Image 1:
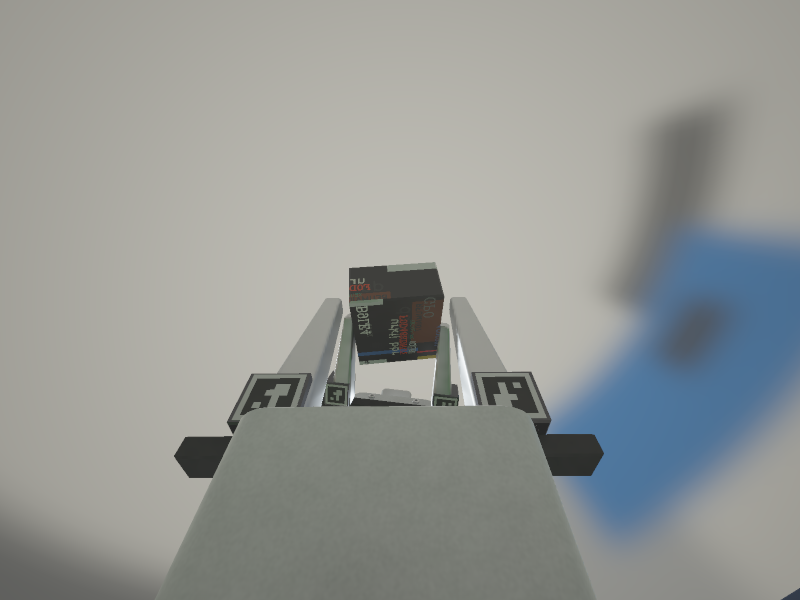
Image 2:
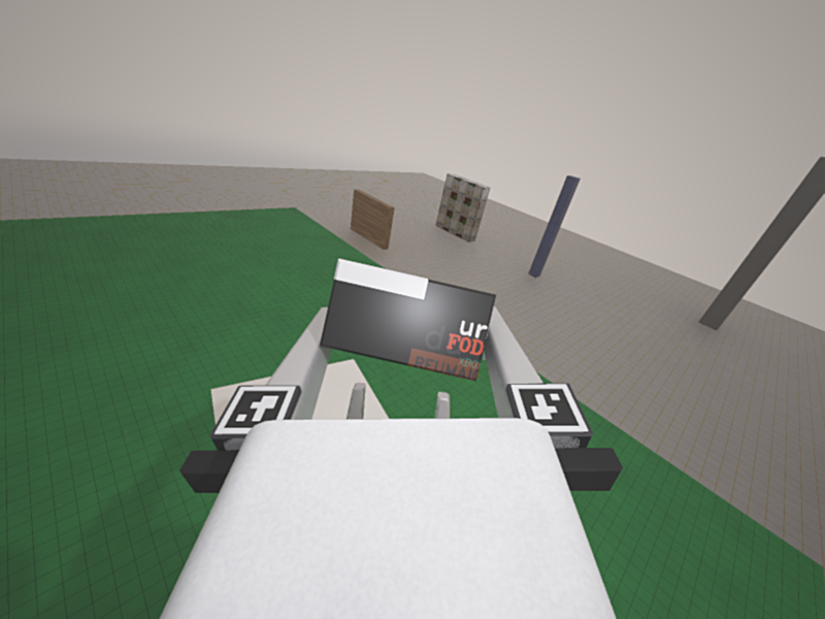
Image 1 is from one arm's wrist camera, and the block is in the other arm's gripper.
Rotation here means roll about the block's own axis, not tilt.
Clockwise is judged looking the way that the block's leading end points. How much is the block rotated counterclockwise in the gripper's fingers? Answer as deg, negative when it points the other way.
-13.2
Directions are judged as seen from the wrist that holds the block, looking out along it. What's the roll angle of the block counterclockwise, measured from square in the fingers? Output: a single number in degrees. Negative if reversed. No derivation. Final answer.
-13.2
